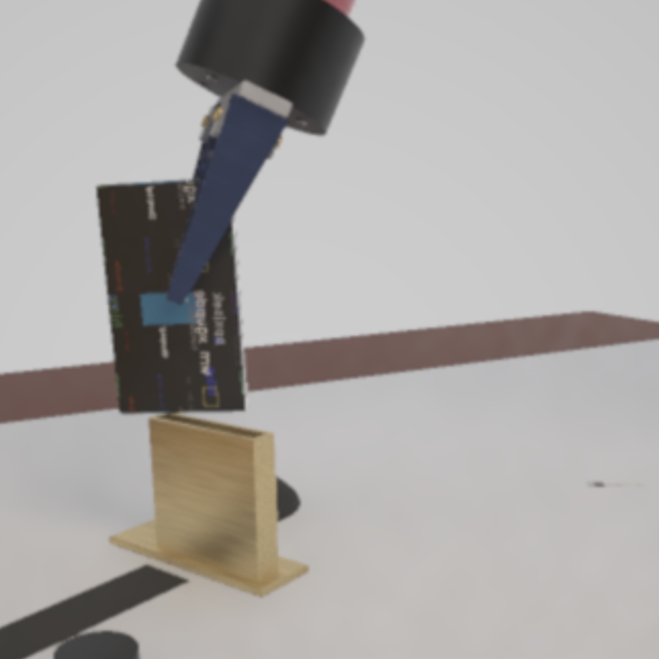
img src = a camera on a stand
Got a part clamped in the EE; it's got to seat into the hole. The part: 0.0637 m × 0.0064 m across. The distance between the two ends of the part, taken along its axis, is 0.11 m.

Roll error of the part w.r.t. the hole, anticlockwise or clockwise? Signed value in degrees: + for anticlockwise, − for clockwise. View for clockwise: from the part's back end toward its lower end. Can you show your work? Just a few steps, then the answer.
Across its lower end, its midline runs from [122, 413] to [246, 410]
Matched to the hole, that would run from [141, 405] to [230, 418]
So it's rolled about 31° anticlockwise
=> 31
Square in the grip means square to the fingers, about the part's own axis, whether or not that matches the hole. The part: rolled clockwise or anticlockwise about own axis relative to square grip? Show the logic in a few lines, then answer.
Across its lower end, its midline runs from [122, 413] to [246, 410]
Square in the fingers, that would run from [119, 418] to [246, 405]
So it's rolled about 20° clockwise
=> Clockwise
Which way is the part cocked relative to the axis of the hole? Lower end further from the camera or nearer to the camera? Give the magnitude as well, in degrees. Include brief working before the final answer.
If it were straight, the part would be seen about 76° from end-on
It's seen about 77° from end-on
Its back end leans 77 - 76 = 1° further from the camera, so its lower end points nearer to the camera
=> 1 degree nearer
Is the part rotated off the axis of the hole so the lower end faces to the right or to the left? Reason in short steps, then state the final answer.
Lower end at [183, 411]
50 mm back along its center line: [174, 310]
If it were straight, that would be at [177, 310]
The difference has a component of 3.0 px to the left
At about 2.1 px/mm, that's 3.0 / 2.1 = 1.4 mm
Its back end leans asin(1.4 / 50) = 2° that way, so its lower end points to the right
=> Right
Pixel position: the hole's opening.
[208, 425]
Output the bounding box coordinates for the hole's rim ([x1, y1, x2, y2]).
[154, 413, 267, 438]
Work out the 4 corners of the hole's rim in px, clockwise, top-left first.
[154, 417], [168, 413], [267, 433], [253, 438]
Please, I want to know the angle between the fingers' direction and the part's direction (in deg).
27
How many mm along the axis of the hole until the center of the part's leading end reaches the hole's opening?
5.2 mm
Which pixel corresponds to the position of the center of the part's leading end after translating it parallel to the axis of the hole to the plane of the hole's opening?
[184, 422]
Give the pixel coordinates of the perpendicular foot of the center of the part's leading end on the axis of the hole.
[208, 414]
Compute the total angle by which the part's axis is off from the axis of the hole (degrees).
2
